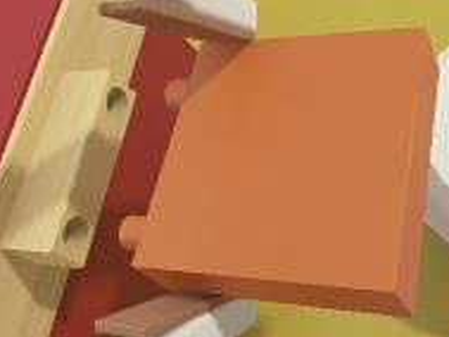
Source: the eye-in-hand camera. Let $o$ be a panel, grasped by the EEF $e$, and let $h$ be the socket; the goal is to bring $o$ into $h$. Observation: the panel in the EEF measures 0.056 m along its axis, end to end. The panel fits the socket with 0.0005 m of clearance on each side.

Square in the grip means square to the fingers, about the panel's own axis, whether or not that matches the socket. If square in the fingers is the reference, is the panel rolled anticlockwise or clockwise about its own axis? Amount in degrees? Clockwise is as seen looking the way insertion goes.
28.8° clockwise
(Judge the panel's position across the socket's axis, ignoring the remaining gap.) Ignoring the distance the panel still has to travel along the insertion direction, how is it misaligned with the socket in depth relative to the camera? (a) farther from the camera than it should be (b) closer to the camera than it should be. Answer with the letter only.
b
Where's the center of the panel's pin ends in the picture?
(151, 160)
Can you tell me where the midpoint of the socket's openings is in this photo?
(97, 166)
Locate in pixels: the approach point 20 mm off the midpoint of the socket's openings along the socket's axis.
(173, 167)
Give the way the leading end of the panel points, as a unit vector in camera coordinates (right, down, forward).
[-0.90, 0.02, 0.44]
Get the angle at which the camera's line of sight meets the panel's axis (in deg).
54.6
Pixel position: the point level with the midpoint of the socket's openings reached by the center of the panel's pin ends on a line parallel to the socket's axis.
(86, 159)
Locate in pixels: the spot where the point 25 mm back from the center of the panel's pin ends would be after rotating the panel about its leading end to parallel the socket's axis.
(259, 162)
